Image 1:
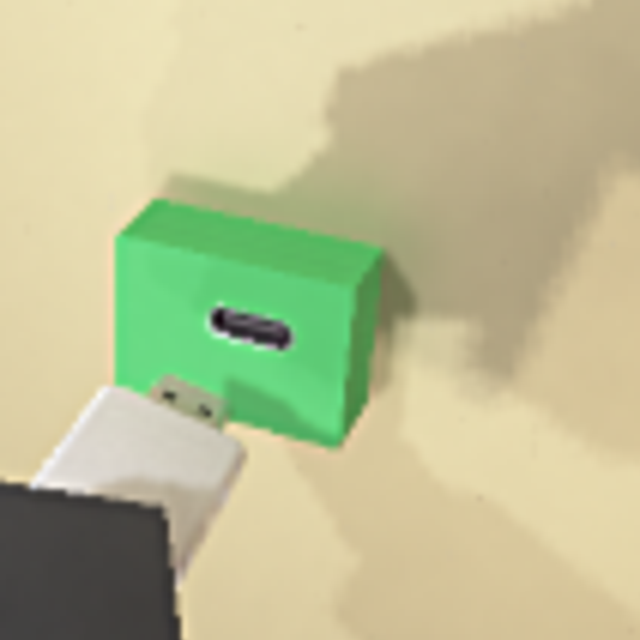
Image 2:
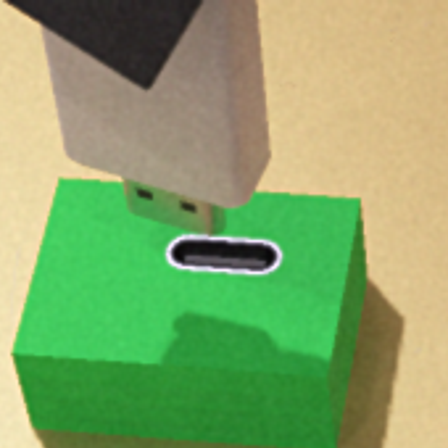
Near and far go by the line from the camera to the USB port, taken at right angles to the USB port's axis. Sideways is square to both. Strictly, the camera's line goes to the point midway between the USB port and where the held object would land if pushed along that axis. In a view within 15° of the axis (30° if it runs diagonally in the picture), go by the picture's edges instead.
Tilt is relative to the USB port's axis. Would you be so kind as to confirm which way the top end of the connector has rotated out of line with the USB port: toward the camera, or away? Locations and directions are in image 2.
Toward
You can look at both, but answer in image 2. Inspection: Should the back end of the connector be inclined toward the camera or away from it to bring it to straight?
The back end should be inclined 4° away from the camera.
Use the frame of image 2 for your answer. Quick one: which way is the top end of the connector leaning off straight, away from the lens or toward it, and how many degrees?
Toward the lens, 4°
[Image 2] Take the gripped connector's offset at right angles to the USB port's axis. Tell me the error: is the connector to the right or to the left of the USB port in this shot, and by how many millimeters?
To the left, 3 millimeters
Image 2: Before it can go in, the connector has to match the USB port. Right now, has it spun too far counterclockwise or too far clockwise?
clockwise
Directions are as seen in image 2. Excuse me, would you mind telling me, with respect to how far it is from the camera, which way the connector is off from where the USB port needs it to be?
Too near the camera
